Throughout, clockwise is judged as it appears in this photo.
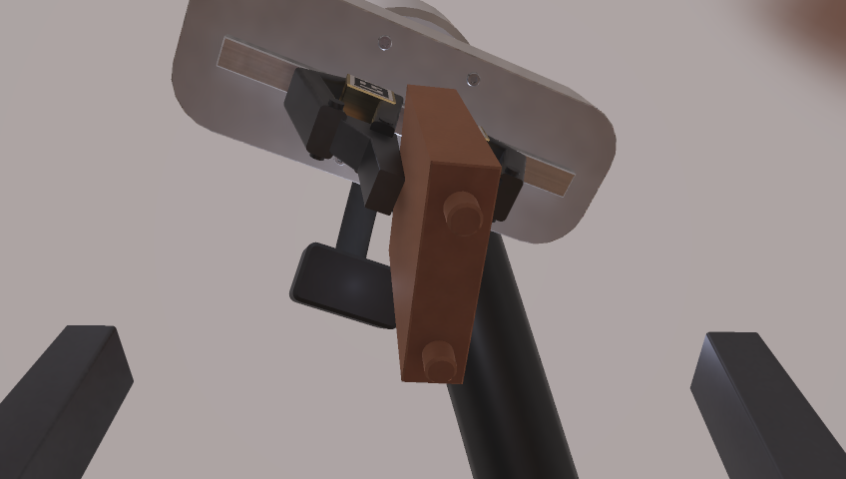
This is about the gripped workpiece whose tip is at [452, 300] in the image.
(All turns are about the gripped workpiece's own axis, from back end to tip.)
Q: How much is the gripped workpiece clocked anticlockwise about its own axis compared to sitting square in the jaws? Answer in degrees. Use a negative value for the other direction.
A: 16
